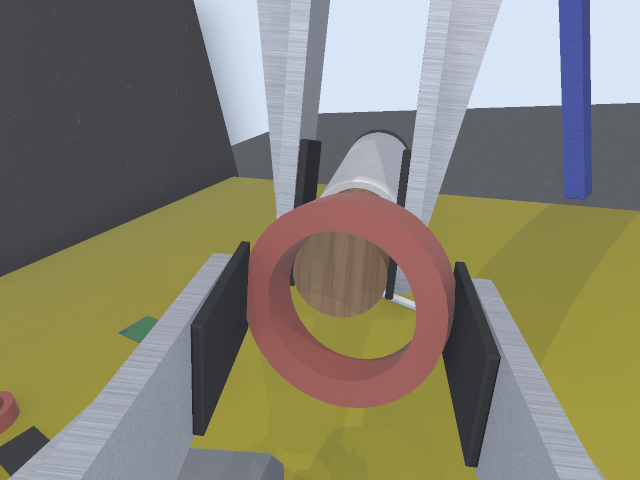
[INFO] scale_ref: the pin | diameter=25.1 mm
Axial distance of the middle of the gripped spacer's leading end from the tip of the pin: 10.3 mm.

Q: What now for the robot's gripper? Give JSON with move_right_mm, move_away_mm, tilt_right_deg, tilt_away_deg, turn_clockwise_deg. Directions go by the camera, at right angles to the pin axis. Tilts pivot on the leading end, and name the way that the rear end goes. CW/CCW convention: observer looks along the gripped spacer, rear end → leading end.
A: {"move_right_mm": -5.2, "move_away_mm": 1.9, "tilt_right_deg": 13, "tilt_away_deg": 3, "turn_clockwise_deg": 0}
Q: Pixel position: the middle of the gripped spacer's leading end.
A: [355, 291]
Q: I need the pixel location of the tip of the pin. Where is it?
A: [339, 275]
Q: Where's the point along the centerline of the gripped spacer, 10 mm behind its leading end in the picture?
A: [341, 304]
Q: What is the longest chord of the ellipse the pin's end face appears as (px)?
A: 95
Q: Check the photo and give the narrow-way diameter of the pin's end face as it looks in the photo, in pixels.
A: 86
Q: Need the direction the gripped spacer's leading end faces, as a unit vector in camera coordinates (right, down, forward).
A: [0.37, -0.22, 0.90]
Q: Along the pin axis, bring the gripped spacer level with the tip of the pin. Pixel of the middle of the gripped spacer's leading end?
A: [360, 274]
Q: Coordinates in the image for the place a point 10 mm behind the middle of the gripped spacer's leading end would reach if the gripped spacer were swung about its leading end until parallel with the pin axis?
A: [350, 310]
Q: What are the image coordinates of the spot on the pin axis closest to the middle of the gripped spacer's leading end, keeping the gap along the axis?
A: [333, 291]
